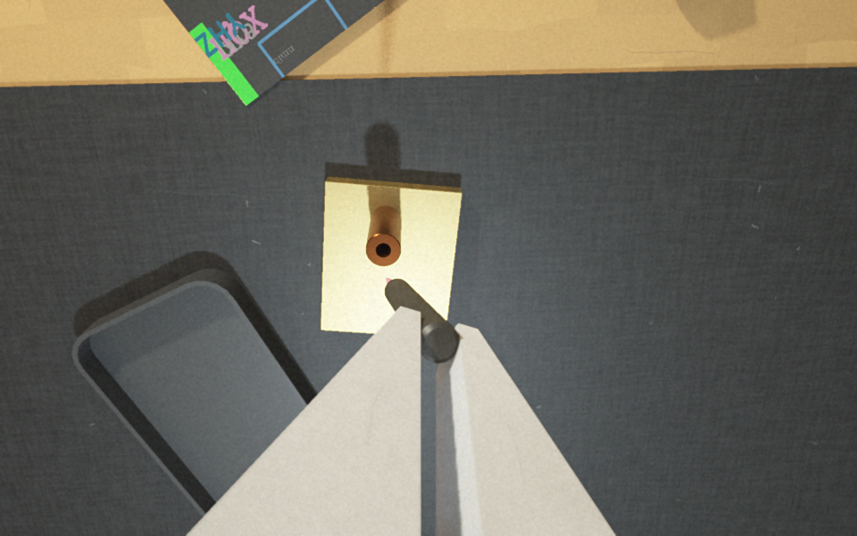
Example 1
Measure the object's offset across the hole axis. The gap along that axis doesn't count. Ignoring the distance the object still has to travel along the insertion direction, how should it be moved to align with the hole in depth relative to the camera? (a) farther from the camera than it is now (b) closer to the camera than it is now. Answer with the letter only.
b

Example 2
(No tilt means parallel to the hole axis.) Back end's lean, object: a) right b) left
a

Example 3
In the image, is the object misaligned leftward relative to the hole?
No

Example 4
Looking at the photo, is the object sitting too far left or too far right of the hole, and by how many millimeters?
Too far right, 2.3 mm

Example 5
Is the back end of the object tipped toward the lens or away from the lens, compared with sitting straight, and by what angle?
Toward the lens, 17.5°

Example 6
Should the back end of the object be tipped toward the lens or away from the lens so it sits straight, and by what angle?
Away from the lens, 17.5°

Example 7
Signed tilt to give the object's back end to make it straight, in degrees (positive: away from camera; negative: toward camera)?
+17.5°
